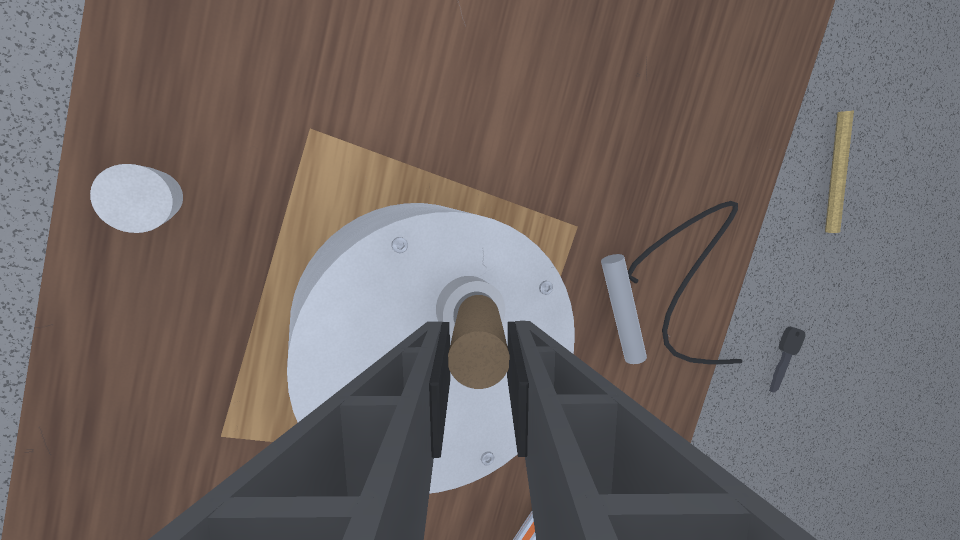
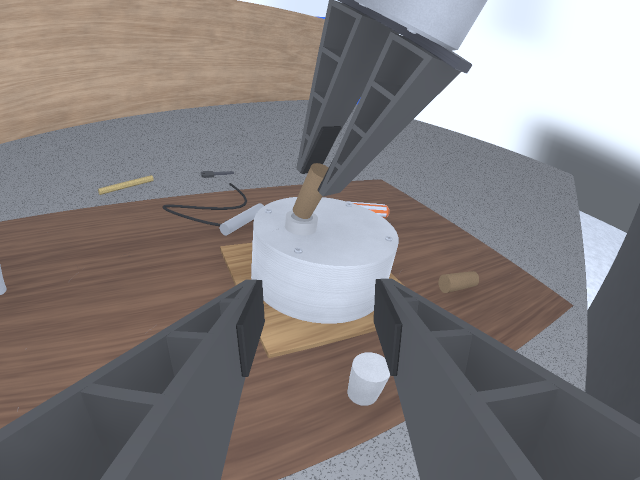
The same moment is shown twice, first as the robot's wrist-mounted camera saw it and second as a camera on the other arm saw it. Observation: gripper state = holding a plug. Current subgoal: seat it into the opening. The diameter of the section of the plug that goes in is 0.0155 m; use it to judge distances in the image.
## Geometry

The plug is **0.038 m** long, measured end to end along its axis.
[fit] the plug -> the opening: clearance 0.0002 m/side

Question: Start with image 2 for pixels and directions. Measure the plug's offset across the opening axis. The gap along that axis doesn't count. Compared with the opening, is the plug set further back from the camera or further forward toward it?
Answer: Further forward
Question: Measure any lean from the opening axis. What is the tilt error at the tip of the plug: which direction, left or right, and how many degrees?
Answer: Left, 16°
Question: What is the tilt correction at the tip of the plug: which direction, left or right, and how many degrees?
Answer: Right, 16°
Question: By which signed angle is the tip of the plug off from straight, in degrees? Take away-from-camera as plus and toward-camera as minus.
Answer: +14°
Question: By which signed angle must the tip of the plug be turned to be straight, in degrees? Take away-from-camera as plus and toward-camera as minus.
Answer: -14°
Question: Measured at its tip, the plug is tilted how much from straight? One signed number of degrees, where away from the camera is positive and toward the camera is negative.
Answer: +14°
